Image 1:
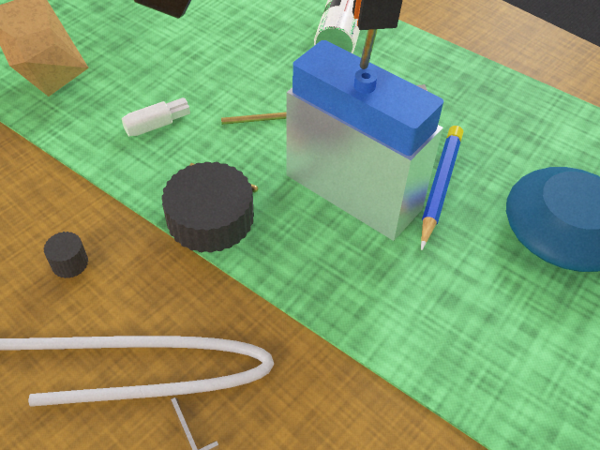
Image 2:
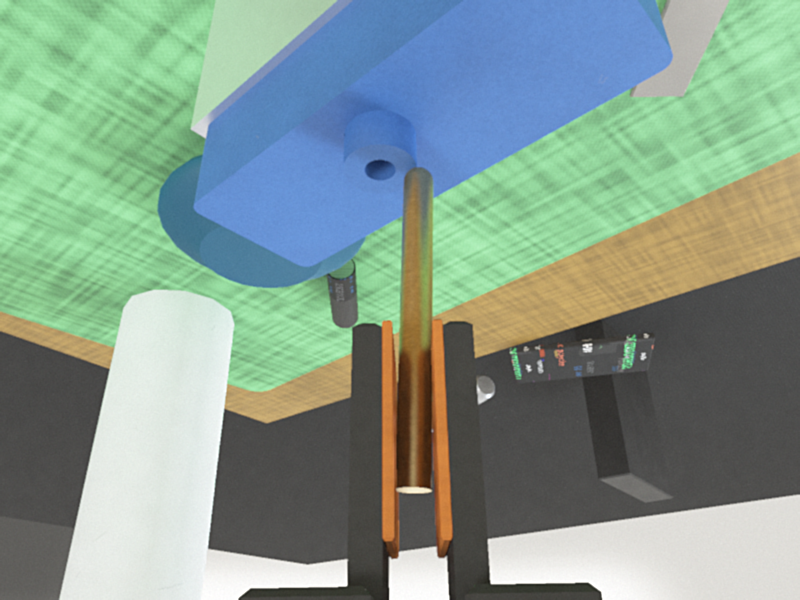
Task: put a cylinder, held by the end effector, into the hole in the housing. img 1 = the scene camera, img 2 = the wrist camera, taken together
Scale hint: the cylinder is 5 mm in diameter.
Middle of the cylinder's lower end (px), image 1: [363, 68]
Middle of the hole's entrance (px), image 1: [366, 75]
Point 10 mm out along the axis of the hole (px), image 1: [367, 61]
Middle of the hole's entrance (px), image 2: [380, 170]
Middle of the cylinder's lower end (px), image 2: [418, 169]
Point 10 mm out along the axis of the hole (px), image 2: [379, 218]
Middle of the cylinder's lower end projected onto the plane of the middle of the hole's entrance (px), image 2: [418, 168]
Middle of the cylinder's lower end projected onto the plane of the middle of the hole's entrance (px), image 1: [363, 68]
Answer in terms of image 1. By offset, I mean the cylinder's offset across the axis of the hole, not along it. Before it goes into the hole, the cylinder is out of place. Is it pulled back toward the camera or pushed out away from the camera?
Pushed out
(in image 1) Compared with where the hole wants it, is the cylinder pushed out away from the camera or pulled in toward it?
Pushed out
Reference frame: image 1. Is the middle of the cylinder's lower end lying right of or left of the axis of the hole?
Left
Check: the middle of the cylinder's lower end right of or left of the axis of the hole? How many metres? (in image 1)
Left, 0.002 m
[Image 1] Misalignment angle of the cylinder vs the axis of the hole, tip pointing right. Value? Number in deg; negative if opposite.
-6
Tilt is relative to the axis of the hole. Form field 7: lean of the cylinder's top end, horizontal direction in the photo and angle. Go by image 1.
Right, 6°
